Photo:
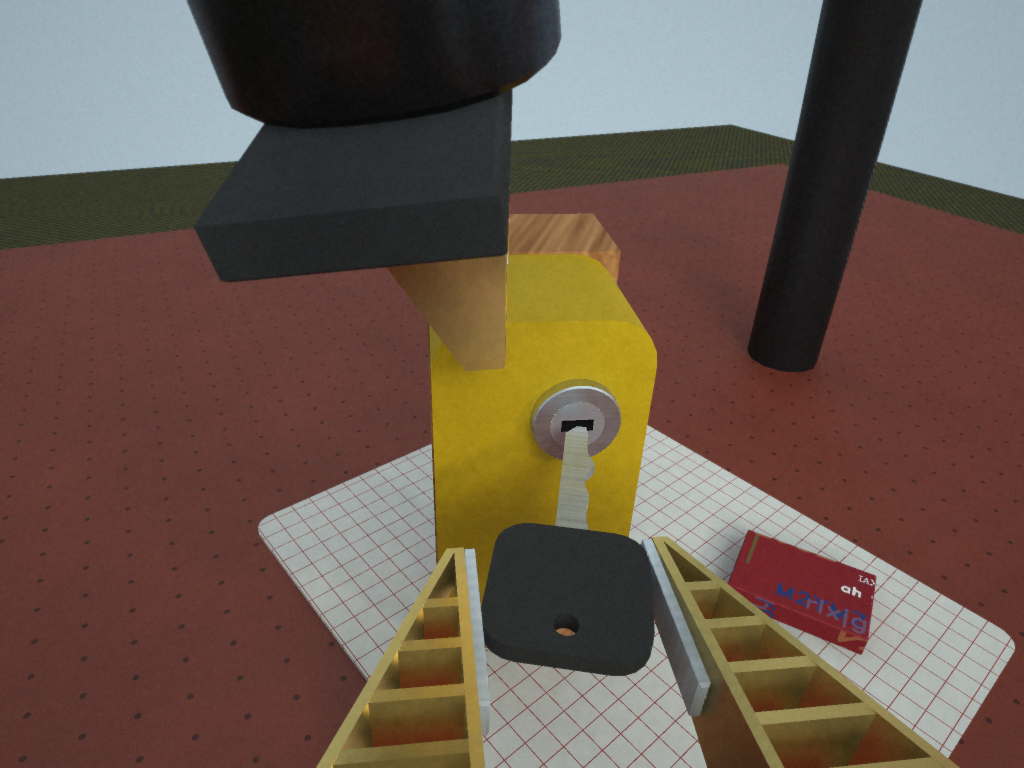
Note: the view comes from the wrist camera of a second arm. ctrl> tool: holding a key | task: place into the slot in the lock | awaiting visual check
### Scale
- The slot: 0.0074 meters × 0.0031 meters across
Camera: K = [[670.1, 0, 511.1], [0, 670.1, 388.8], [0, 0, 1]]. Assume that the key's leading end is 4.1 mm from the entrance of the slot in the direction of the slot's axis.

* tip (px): (581, 430)
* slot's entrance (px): (577, 425)
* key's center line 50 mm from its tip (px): (567, 610)
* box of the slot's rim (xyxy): [560, 419, 593, 431]
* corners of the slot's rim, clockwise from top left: (561, 420), (593, 419), (592, 430), (560, 431)
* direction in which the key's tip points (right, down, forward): [0.13, -0.51, 0.85]
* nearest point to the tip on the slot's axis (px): (581, 436)
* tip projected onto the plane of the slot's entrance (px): (577, 420)
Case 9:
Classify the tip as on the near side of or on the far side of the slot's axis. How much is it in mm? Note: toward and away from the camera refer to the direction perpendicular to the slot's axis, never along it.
near side, 1.4 mm
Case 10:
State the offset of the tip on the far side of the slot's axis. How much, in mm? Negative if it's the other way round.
-1.4
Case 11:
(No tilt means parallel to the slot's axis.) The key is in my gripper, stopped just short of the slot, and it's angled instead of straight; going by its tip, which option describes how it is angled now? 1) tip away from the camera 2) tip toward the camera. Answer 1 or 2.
1
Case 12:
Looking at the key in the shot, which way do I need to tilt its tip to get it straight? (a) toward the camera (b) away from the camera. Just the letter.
a
